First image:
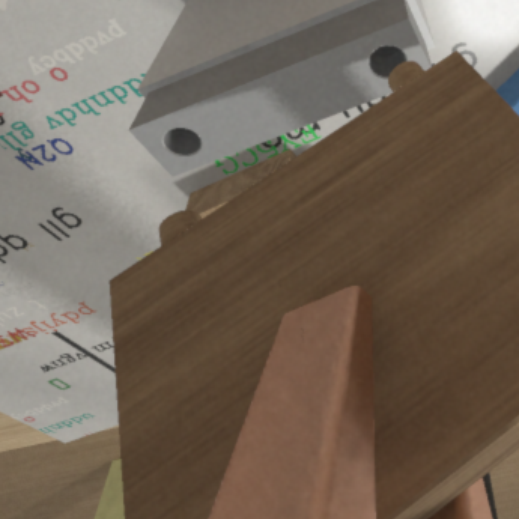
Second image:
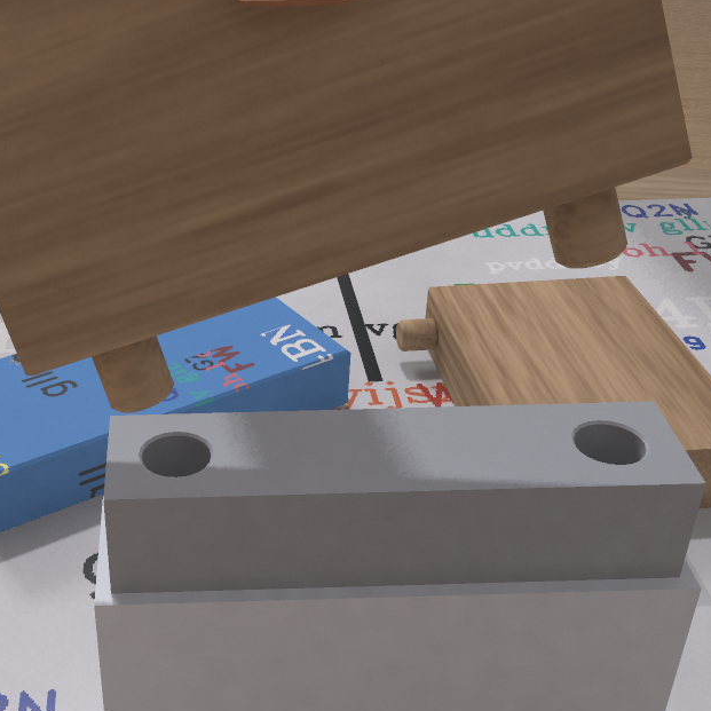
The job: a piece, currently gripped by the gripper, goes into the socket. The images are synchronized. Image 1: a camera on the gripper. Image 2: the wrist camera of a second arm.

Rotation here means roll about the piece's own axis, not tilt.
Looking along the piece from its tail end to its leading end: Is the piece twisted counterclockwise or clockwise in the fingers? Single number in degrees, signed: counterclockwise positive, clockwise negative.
-5.4
